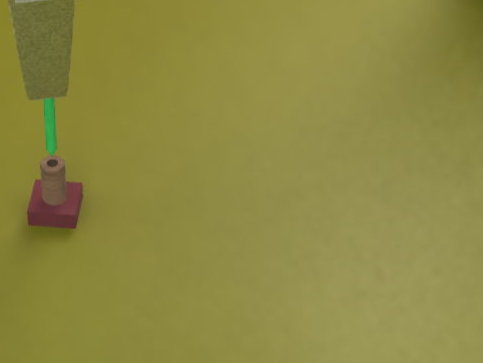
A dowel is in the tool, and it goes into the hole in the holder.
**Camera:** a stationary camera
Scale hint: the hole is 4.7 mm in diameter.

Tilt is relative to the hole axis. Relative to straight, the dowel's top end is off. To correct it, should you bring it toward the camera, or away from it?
toward
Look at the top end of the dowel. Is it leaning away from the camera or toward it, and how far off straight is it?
Away from the camera, 14 degrees
